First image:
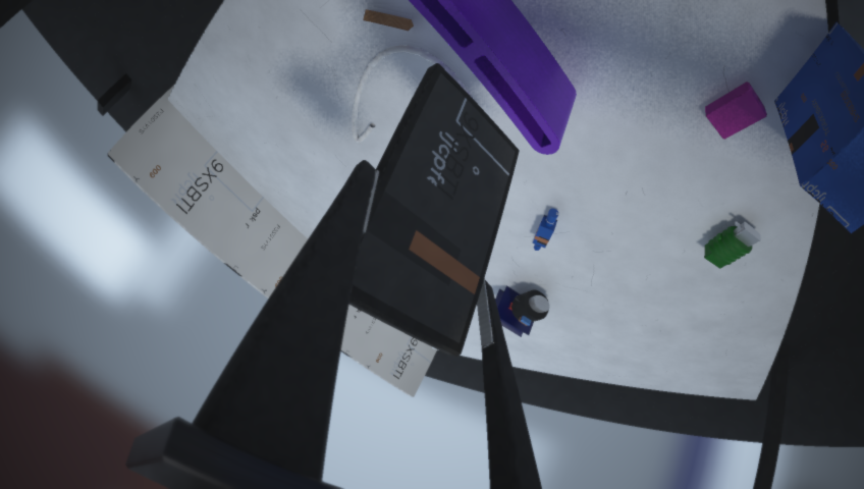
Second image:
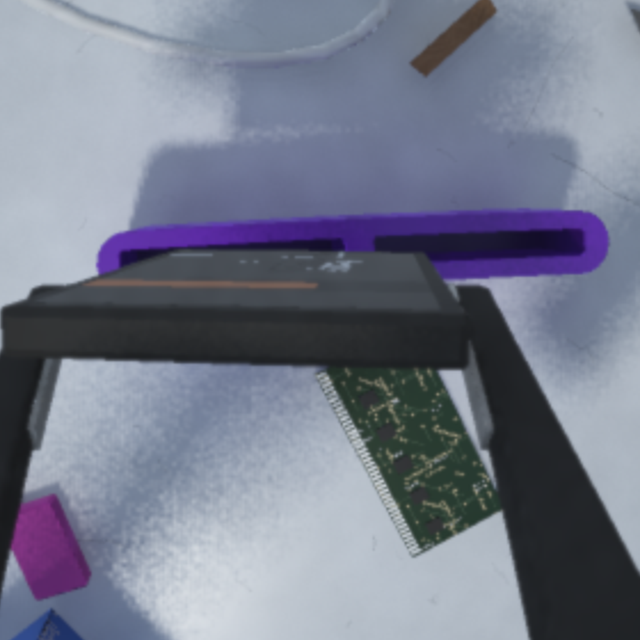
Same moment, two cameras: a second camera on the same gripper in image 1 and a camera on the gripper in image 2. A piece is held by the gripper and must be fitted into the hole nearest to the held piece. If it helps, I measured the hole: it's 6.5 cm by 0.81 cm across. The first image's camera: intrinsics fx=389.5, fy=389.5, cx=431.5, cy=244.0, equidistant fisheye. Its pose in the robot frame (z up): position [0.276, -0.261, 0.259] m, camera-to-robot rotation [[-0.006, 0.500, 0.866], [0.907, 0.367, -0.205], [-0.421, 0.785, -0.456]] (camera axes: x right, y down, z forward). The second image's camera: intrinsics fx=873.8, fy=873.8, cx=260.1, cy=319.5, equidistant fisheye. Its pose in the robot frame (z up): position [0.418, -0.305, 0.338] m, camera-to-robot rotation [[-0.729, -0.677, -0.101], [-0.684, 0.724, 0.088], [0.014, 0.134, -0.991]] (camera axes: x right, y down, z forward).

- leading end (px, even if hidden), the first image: (477, 109)
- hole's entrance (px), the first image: (514, 103)
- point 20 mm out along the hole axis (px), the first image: (503, 124)
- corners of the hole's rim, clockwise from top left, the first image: (473, 61), (484, 54), (551, 144), (540, 147)
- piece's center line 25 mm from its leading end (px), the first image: (463, 147)
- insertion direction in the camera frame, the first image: [0.42, -0.78, 0.46]
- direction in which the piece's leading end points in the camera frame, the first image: [0.31, -0.87, 0.39]
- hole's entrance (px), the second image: (232, 257)
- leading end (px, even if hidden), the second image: (299, 264)
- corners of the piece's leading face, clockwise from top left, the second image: (179, 253), (421, 257), (421, 276), (180, 272)
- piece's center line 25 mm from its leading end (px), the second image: (289, 274)
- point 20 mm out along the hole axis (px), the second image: (230, 262)
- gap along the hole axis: 29.7 mm
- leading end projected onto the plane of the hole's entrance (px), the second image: (293, 257)
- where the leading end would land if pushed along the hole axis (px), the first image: (496, 78)
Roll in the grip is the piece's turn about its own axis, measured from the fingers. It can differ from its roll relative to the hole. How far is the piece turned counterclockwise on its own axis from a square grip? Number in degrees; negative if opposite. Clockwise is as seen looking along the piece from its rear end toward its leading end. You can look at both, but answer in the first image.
0
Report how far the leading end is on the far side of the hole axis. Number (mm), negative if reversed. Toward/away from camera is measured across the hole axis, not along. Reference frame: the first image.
-9.1
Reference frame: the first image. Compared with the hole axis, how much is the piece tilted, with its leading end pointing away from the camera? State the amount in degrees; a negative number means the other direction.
-4
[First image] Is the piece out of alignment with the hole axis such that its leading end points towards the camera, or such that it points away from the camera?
towards
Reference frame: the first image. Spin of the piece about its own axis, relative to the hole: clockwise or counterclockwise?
clockwise
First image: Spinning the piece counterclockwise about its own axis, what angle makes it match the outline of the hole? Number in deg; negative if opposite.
3
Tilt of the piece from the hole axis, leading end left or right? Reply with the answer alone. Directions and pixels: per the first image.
left
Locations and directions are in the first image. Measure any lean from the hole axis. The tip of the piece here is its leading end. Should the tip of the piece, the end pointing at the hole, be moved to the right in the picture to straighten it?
Yes
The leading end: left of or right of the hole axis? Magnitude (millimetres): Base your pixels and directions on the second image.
17.5 mm right
